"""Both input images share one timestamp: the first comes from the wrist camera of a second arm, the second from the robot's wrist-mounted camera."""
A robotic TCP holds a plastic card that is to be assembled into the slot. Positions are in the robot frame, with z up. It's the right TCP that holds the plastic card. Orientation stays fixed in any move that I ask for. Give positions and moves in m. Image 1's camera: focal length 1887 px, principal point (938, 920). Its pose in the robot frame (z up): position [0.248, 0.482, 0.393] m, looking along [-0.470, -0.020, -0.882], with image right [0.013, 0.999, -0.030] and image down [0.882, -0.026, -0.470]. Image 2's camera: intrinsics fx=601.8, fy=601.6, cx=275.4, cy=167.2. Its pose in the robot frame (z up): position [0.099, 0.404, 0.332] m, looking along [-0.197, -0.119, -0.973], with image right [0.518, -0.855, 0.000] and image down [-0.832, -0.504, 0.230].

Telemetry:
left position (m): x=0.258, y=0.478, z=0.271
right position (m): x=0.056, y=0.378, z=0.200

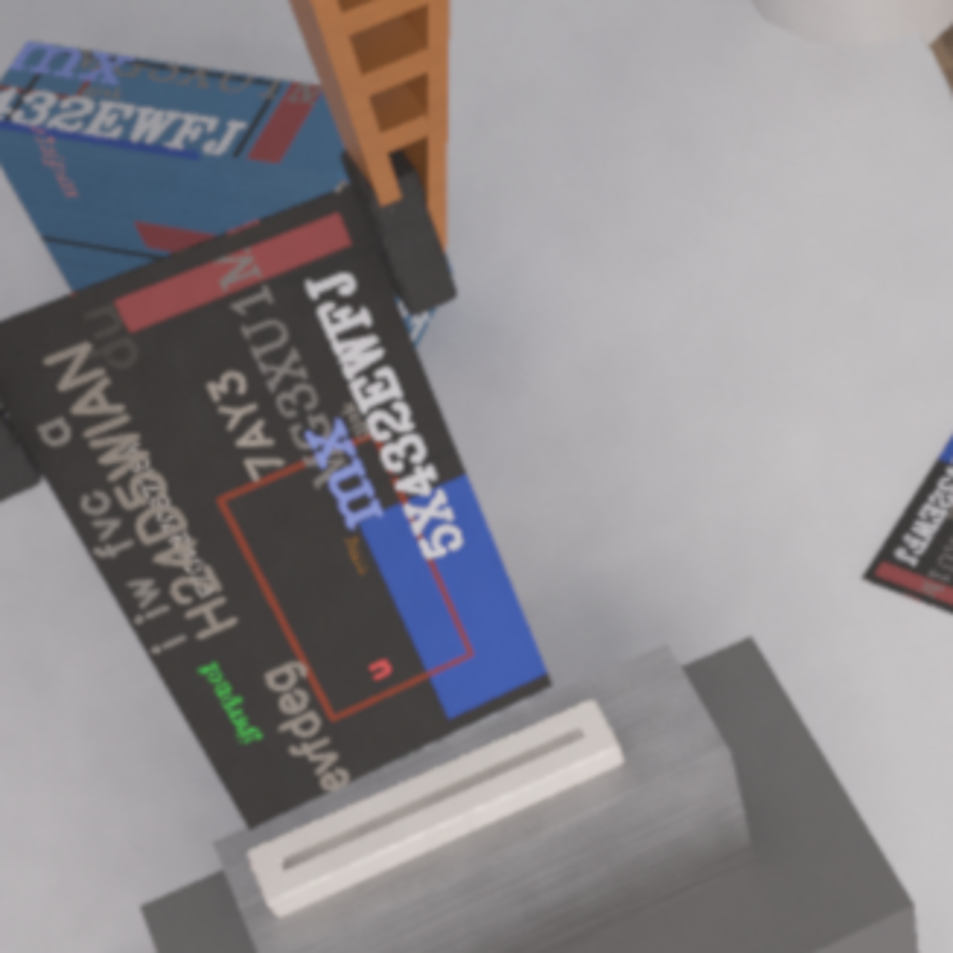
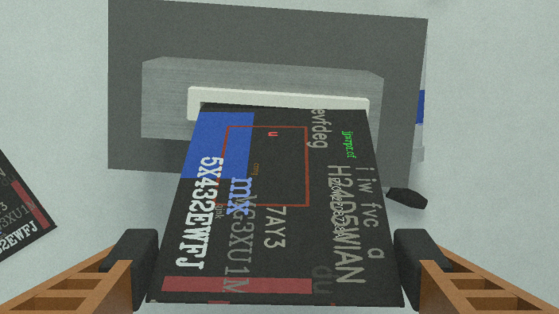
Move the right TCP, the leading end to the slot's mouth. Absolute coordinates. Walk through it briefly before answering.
Now at x=0.056, y=0.378, z=0.200
Move by x=-0.003, y=0.000, z=-0.018
x: 0.056 - 0.003 = 0.053
y: 0.378 + 0.000 = 0.378
z: 0.200 - 0.018 = 0.182
Answer: x=0.053, y=0.378, z=0.182
